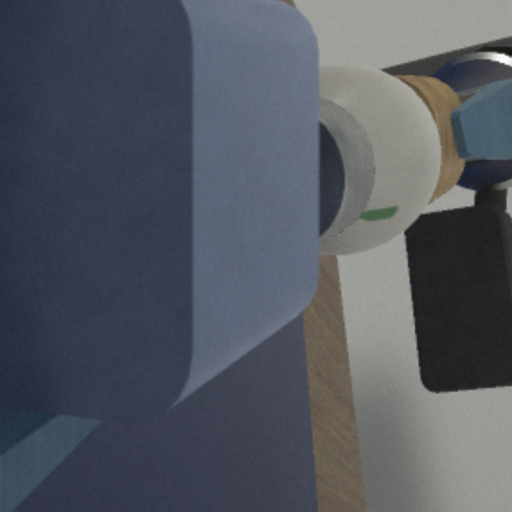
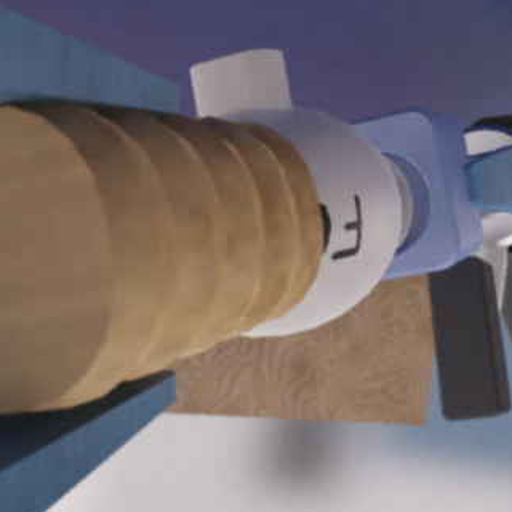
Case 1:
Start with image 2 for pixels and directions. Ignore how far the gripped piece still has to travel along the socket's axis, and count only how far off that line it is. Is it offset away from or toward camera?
Toward
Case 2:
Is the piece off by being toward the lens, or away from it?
Toward the lens, 5 mm.
